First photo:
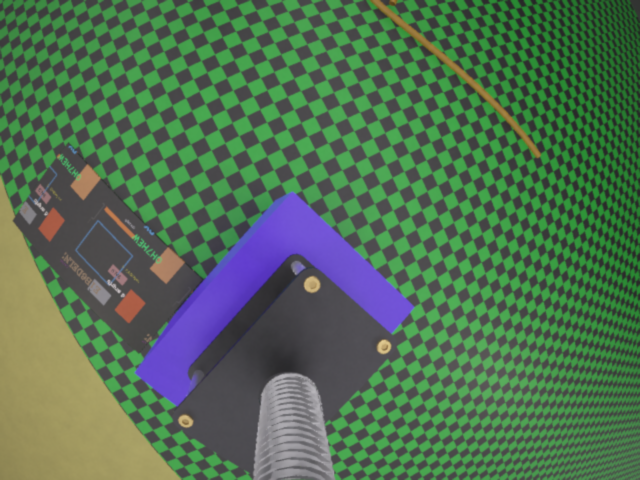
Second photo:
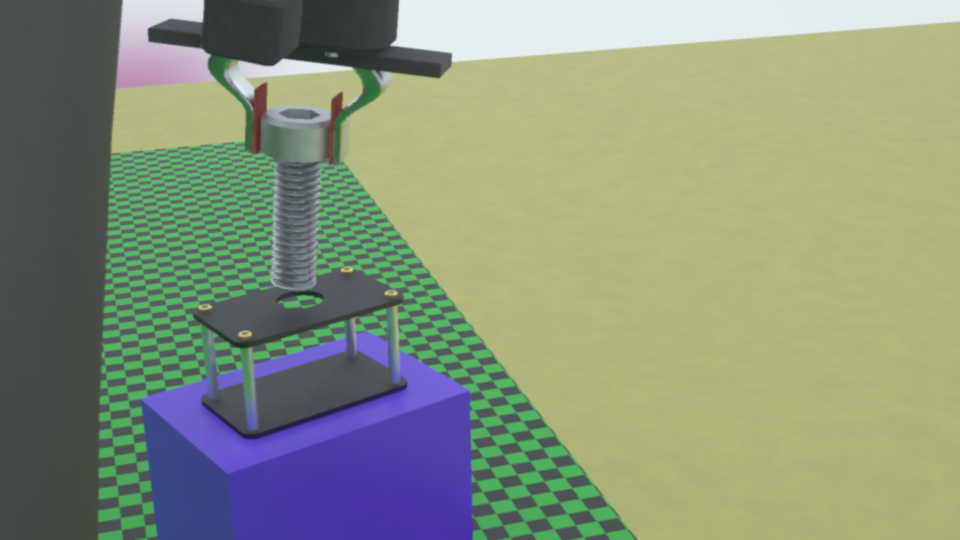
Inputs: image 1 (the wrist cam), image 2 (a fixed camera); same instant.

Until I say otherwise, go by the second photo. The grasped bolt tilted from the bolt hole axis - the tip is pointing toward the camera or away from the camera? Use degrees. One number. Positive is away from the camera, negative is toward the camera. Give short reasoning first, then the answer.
Tip at (293, 283)
50 mm back along its center line: (297, 172)
If it were straight, that would be at (285, 171)
The difference has a component of 0.9 px toward the camera
At about 0.67 px/mm, that's 0.9 / 0.67 = 1.3 mm
Its tail end leans asin(1.3 / 50) = 1° that way, so its tip points away from the camera
Answer: 1

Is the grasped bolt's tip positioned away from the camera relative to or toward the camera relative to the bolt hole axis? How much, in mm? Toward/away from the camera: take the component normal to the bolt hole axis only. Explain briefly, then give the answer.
The second photo: tip at (293, 283), bolt hole at (299, 299)
The first photo: tip at (290, 396), bolt hole at (286, 396)
Let g be the gap along the axis, d the offset away from the second photo's camera, and s the offset to the right in the second photo
s ≈ -2.2 mm
In the second photo it looks 7.0 mm out along the axis: 0.93 g + 0.37 d = 7.0
In the first photo it looks 0.3 mm out along the axis: 0.49 g + 0.86 d + 0.15 s = 0.3
Solving: g = 9.4 mm, d = -4.6 mm
Answer: 4.6 mm toward

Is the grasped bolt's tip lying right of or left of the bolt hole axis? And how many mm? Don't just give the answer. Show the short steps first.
Tip at (293, 283), bolt hole at (299, 299)
Gap along the axis ≈ 9.5 mm
Pushed straight in, it lands at (295, 303)
Its miss has a component of 5.1 px left
Scale that way ≈ 2.32 px/mm
Offset = 5.1 / 2.32 = 2.2 mm
Answer: 2.2 mm left

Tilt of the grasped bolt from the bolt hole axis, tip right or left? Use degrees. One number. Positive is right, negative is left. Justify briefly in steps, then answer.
Tip at (293, 283)
50 mm back along its center line: (297, 172)
If it were straight, that would be at (285, 171)
The difference has a component of 11.8 px right
At about 2.42 px/mm, that's 11.8 / 2.42 = 4.9 mm
Its tail end leans asin(4.9 / 50) = 6° that way, so its tip points left
Answer: -6
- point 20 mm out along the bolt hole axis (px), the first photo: (293, 425)
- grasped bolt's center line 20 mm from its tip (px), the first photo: (291, 428)
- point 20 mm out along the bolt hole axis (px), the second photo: (296, 256)
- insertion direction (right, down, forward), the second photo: [0.02, 0.93, 0.36]
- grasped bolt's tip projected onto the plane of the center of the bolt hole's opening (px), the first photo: (287, 384)

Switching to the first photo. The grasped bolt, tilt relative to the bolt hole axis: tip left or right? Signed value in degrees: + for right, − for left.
6

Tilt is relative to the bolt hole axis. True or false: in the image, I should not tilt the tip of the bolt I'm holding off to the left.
False
